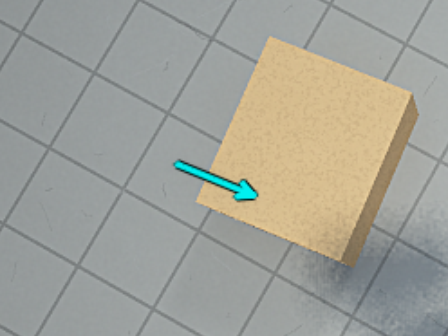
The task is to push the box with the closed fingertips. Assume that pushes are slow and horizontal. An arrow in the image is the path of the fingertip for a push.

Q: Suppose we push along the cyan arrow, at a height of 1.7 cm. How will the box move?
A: It slides, and turns counterclockwise by about 20° (seen from above).
